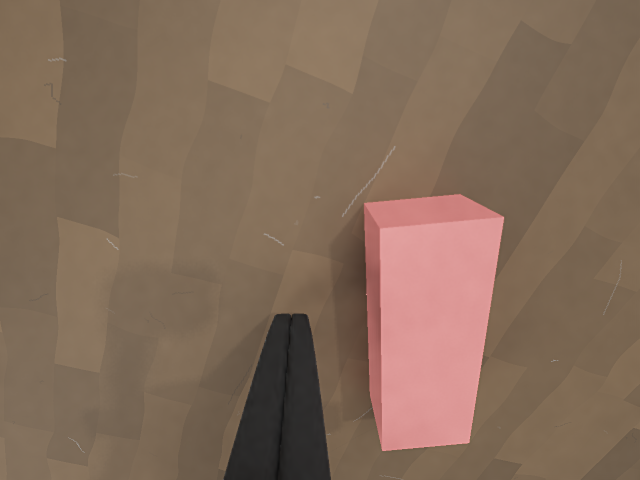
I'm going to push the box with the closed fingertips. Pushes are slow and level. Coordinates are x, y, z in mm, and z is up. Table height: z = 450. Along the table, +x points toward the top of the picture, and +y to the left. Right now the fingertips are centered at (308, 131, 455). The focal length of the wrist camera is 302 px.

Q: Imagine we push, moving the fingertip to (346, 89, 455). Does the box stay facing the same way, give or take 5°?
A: No

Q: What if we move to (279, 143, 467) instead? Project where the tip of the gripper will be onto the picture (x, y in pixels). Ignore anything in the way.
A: (262, 396)

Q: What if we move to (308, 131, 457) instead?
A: (291, 321)
